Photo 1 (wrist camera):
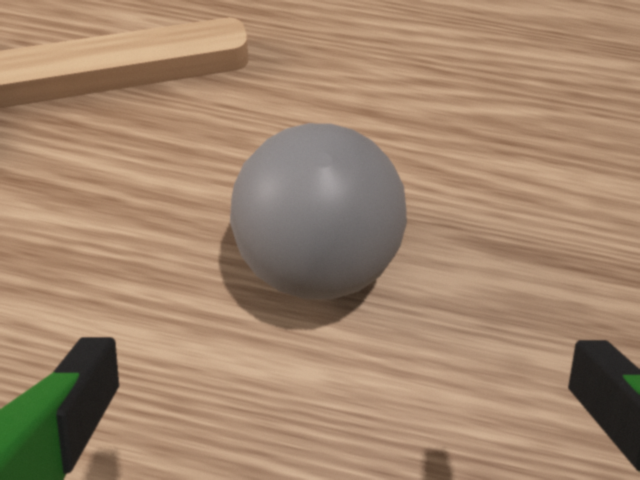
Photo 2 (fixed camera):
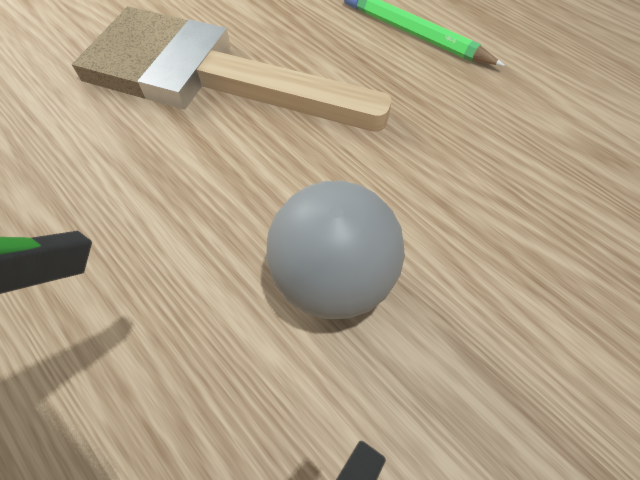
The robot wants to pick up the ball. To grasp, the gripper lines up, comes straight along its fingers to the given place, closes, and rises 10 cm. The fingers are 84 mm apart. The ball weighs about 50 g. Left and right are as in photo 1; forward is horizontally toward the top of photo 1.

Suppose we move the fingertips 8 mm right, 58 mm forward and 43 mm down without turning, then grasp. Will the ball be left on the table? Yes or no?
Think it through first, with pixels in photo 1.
Open fingertips: (215, 212) and (495, 217)
Their height above the table: 33 mm
Way in: clear.
The fingers overlap it by 19 mm from their tips.
Width at the pads: 51 mm
Once gripped, the pads press on it about 20° from head-on.
Weight: about 50 g
Center of mass: (318, 212)
The pads can hold that.
Answer: No
